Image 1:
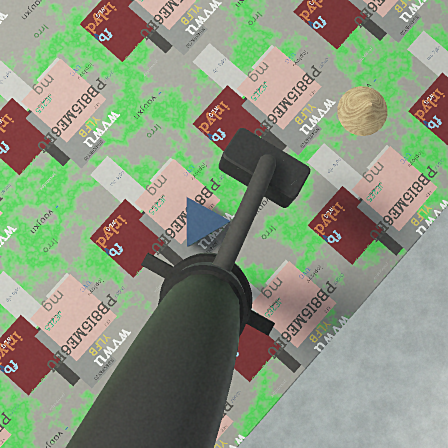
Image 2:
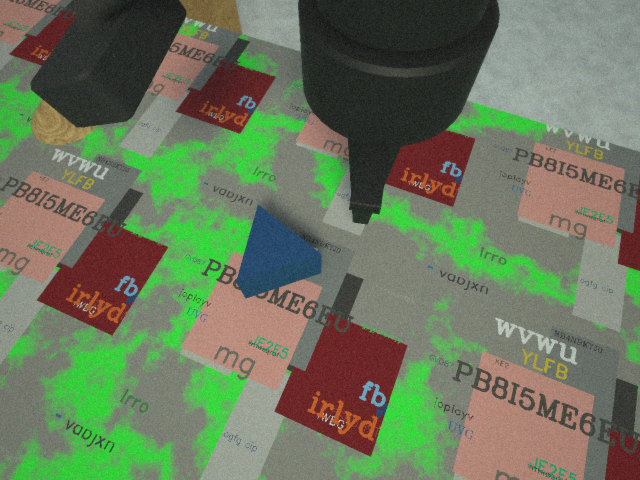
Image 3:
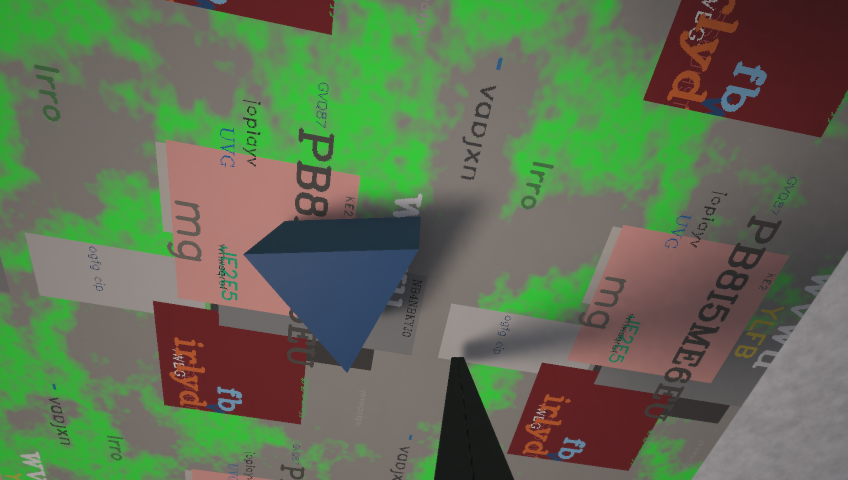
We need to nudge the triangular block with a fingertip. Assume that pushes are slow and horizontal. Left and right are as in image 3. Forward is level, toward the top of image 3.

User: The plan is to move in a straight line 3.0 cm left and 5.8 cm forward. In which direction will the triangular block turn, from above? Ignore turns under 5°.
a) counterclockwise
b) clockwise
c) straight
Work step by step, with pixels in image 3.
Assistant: The push goes from (457, 364) to (384, 243).
In image 3, it goes mostly up.
The center of mass is at (347, 273). Projected to the push's height, it's at (353, 261).
The push's line passes right of the center of mass.
Pushing up, right of the center of mass, turns it counterclockwise.
Answer: a

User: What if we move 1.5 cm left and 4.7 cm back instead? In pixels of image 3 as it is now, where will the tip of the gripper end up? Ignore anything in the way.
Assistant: (422, 439)
